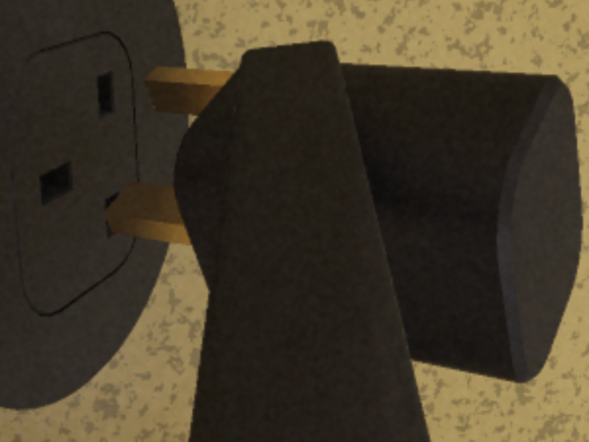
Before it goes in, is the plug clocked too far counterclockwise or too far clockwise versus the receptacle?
counterclockwise
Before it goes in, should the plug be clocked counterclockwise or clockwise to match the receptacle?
clockwise
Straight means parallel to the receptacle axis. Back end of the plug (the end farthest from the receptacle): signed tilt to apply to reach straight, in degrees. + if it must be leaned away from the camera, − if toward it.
8°
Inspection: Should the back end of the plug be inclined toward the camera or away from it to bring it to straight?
The back end should be inclined 8° away from the camera.
